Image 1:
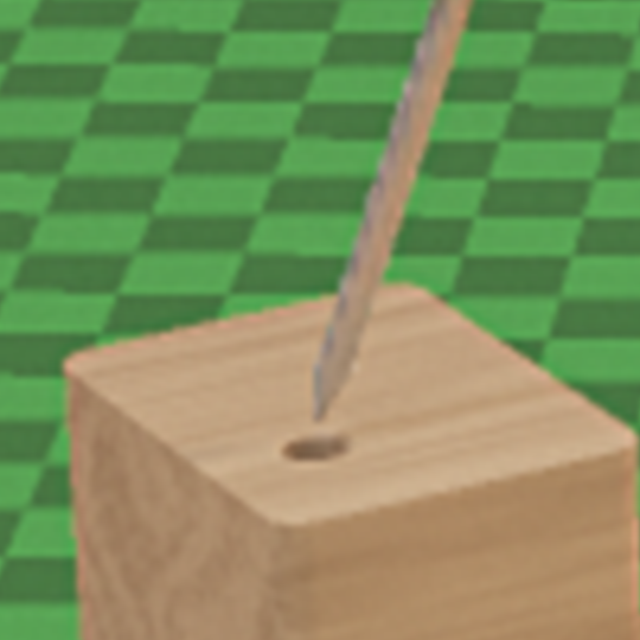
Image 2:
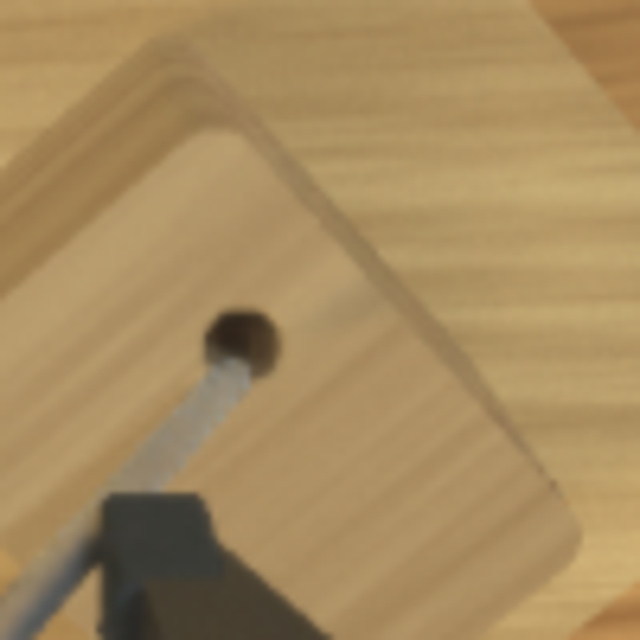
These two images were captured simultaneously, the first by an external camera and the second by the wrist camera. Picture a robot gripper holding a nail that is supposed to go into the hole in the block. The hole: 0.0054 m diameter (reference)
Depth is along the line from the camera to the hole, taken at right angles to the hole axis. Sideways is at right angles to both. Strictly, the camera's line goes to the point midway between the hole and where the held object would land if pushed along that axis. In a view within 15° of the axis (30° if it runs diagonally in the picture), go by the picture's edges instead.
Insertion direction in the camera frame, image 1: [0.01, 0.93, 0.37]
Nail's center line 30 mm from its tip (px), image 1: (423, 88)
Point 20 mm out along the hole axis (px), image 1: (303, 207)
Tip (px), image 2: (244, 363)
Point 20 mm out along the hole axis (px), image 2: (276, 433)
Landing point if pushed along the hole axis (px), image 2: (241, 356)
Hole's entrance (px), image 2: (243, 347)
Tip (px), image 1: (316, 420)
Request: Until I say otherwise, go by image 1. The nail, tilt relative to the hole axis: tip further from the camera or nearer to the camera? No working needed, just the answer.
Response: Further
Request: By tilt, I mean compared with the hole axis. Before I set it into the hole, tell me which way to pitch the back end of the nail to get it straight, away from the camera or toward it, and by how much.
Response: Away from the camera by 6°
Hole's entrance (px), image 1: (314, 445)
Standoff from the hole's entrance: 1.9 mm
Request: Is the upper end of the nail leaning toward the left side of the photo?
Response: No
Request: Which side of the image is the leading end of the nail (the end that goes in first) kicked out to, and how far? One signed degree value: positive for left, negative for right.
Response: 18°
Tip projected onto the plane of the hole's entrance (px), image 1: (318, 442)
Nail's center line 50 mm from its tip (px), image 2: (29, 603)
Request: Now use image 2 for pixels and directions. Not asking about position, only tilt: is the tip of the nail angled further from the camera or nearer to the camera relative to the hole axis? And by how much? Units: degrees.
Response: Further, 8°
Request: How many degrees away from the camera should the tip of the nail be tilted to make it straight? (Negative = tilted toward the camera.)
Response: -8°
